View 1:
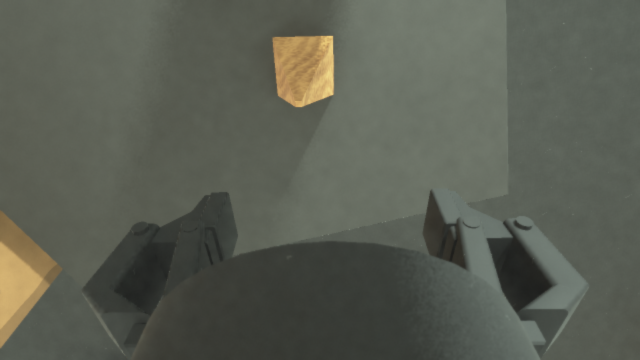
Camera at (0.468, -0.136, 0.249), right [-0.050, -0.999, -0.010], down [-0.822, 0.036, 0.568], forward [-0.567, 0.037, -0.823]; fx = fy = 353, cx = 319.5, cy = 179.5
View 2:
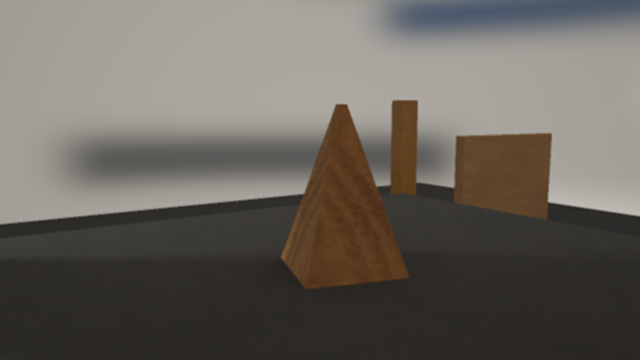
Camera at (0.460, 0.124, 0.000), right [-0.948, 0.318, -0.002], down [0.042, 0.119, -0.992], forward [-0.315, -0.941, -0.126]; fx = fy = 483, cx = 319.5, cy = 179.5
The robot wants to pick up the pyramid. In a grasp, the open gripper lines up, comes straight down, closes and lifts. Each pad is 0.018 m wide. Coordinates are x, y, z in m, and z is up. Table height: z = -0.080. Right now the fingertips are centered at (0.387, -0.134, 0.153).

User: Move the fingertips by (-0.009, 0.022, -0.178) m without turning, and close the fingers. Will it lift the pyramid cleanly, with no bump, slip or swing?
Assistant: Yes

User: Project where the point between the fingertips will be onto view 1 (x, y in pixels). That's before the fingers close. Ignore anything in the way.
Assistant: (299, 77)

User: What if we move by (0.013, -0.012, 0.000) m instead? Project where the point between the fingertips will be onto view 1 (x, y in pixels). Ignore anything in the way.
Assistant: (363, 183)

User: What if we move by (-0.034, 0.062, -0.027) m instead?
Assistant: (202, 235)

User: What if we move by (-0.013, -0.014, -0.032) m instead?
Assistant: (360, 189)
